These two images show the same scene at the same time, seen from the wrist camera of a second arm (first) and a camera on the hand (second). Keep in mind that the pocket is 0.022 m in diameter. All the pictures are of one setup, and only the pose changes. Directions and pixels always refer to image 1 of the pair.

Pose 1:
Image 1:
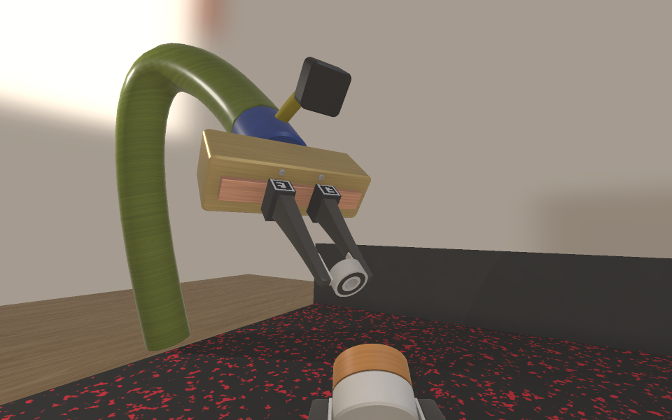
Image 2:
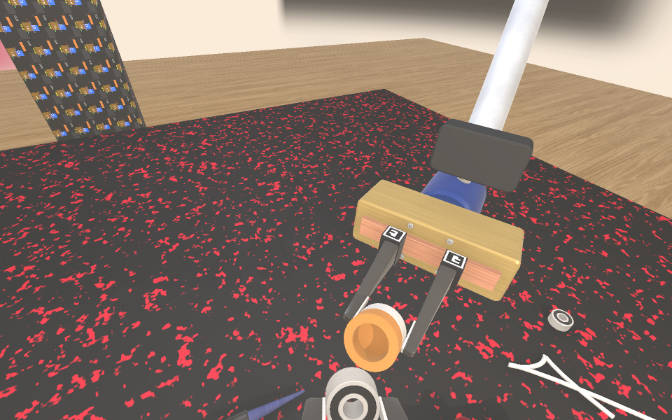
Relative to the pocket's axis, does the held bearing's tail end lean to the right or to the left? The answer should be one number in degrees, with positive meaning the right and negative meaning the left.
-24
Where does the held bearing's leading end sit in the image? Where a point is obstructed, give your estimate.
x=351, y=283
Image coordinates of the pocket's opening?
x=370, y=367
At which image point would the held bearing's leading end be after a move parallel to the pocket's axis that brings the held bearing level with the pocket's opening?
x=354, y=365
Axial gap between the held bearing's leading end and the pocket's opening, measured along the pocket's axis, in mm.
50.3 mm

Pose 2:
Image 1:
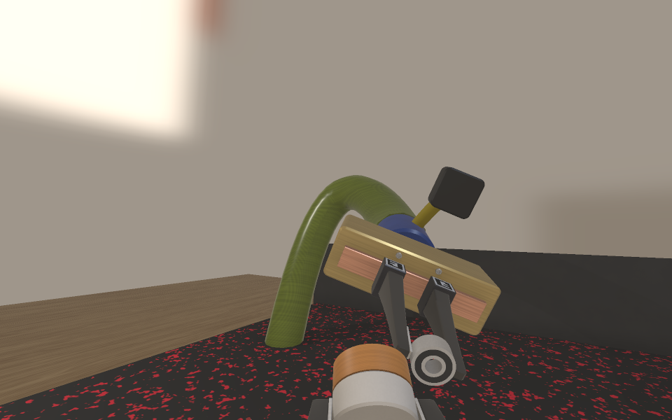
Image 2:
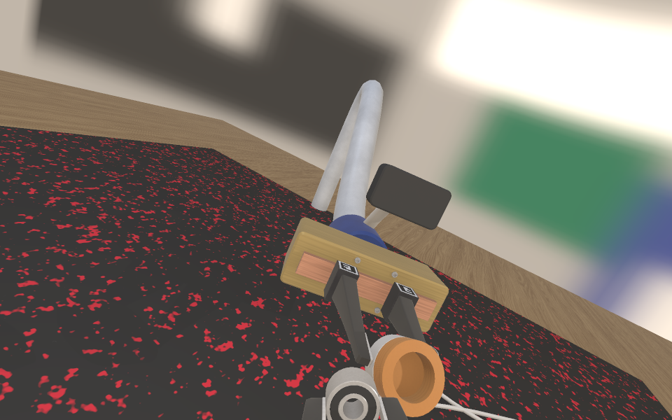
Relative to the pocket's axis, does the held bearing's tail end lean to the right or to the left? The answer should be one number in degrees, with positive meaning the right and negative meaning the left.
2
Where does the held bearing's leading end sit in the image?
x=433, y=366
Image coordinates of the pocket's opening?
x=370, y=367
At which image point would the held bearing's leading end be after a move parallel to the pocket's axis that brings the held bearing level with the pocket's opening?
x=438, y=384
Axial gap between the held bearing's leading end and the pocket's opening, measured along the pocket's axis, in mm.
8.9 mm

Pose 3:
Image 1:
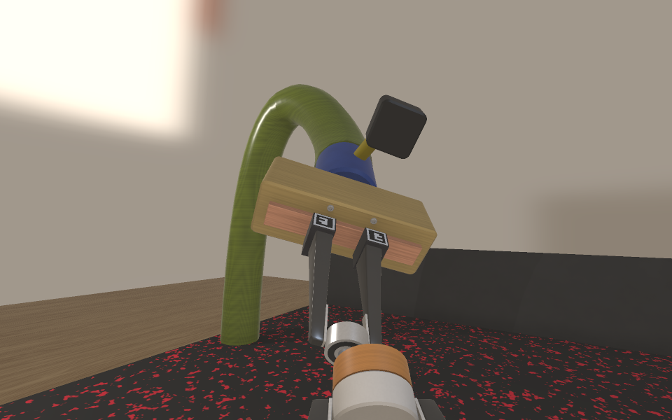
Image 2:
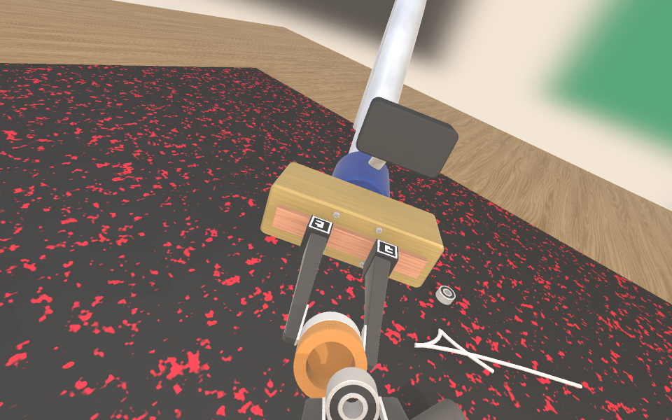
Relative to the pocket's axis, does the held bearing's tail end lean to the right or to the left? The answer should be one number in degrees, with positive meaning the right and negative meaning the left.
2
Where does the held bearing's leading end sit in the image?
x=346, y=354
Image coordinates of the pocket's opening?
x=370, y=367
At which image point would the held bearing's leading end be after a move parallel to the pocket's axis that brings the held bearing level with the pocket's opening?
x=346, y=372
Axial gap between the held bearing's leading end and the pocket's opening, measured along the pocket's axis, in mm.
9.0 mm
